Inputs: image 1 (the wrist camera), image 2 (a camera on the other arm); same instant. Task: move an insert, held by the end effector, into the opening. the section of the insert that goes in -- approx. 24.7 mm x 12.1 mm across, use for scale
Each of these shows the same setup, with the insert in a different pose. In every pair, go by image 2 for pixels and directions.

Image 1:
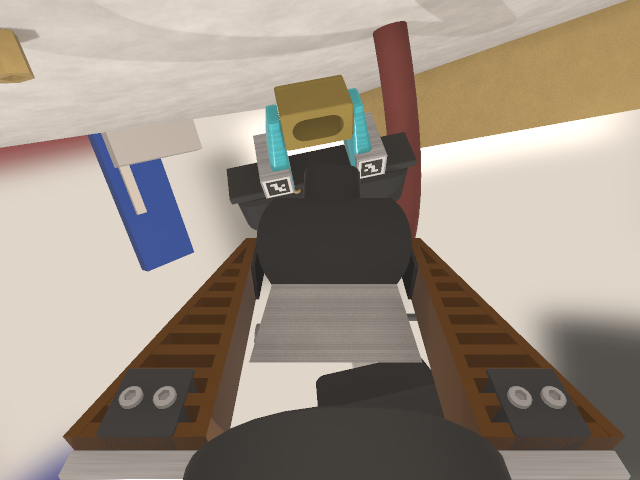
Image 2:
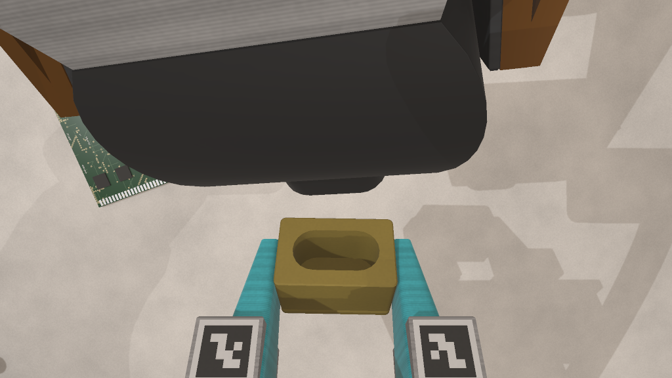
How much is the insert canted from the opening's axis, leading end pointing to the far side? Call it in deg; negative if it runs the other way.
12
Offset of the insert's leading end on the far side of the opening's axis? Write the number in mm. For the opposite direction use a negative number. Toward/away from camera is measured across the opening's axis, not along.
3.4
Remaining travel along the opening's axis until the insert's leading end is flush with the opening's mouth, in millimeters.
32.2 mm

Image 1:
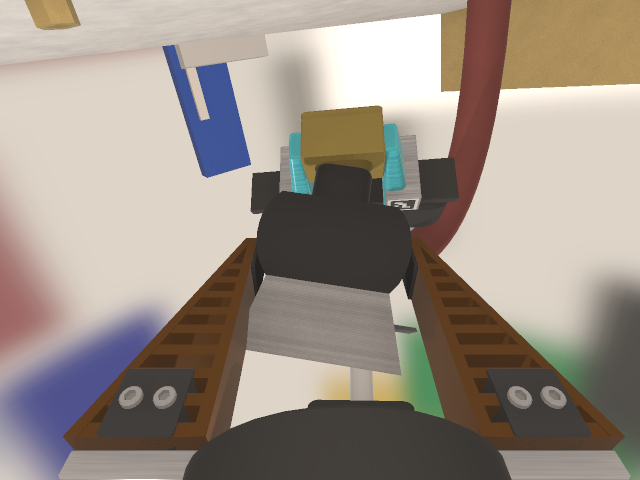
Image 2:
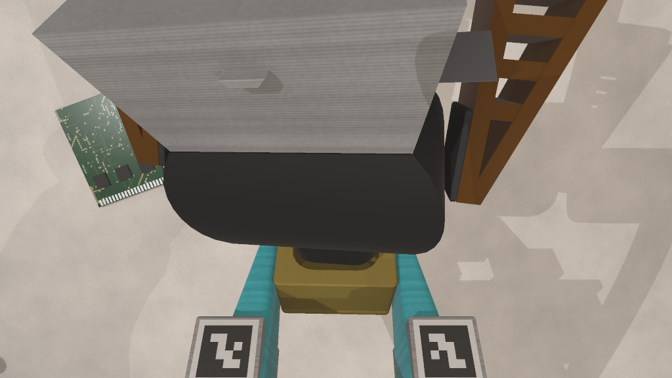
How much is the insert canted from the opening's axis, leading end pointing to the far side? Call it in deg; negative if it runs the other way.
-1
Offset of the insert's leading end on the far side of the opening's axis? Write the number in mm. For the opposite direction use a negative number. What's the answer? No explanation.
0.0
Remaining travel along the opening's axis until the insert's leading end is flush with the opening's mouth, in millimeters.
2.0 mm

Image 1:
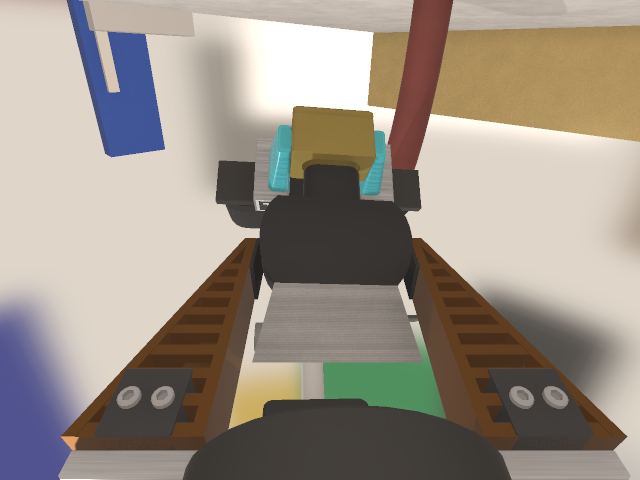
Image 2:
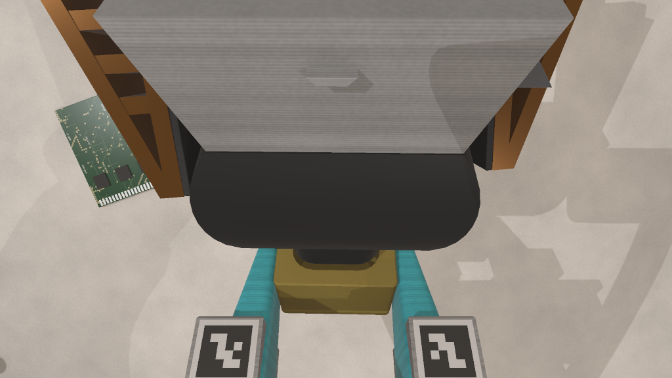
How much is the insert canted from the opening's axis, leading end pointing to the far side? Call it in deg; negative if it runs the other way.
0
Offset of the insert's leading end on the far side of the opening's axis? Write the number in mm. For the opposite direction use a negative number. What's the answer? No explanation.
0.0
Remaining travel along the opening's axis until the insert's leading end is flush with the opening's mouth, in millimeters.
1.9 mm

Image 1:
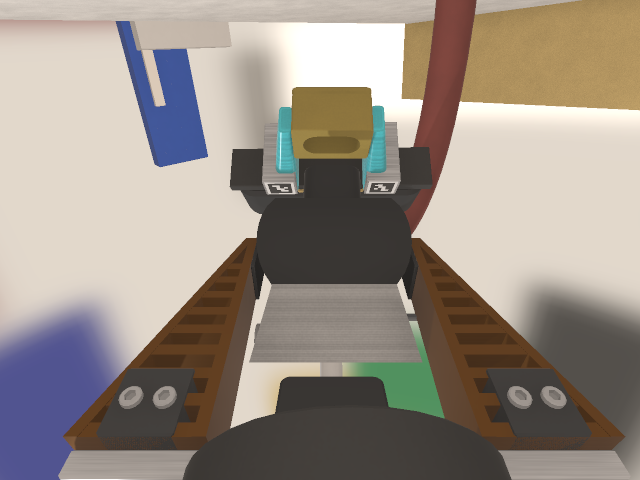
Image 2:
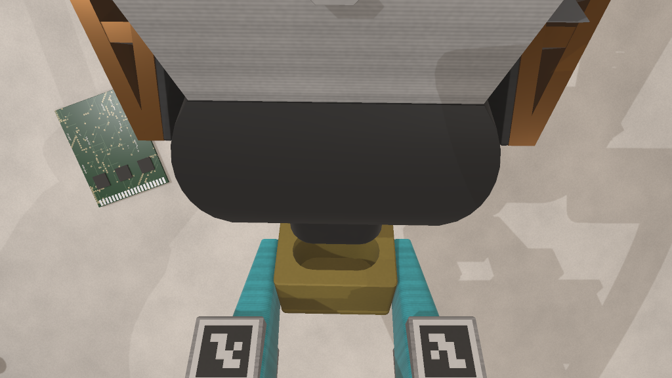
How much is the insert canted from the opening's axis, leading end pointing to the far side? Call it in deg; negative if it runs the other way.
0
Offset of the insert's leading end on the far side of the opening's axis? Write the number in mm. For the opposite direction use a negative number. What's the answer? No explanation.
0.0
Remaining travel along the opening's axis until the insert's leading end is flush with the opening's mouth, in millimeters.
13.5 mm

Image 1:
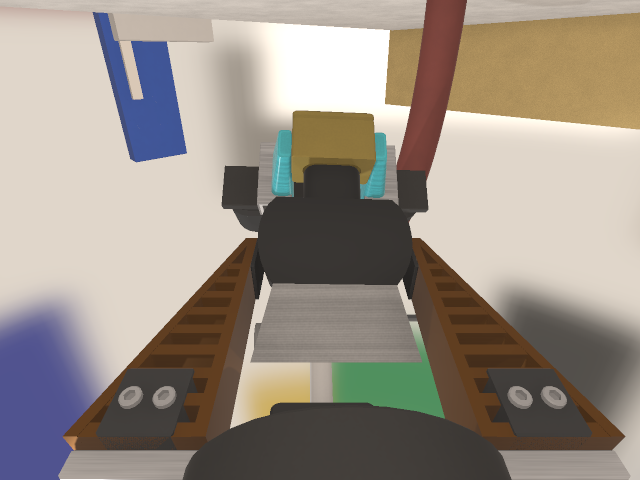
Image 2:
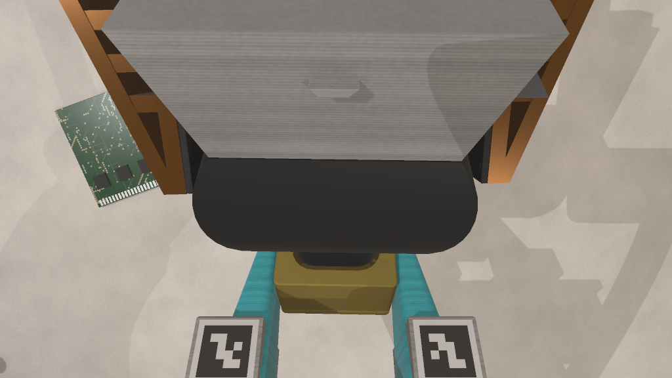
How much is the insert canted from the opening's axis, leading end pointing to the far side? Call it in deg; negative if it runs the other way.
0
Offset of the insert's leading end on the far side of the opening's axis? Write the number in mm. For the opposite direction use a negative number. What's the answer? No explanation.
0.2
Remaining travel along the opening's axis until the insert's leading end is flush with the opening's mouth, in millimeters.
0.2 mm

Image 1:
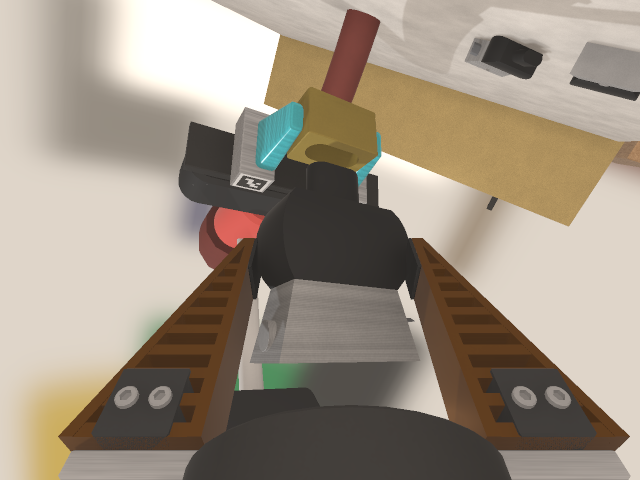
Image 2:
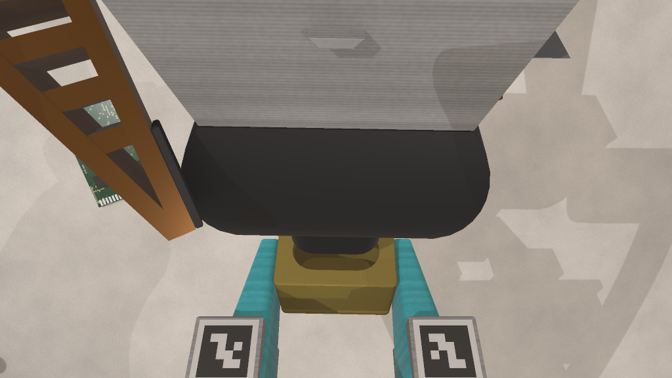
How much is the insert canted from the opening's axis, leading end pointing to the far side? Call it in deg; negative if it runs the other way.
0
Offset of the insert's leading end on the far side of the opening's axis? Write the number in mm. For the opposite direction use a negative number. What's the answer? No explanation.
0.1
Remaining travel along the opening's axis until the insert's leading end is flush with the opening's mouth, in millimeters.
7.7 mm
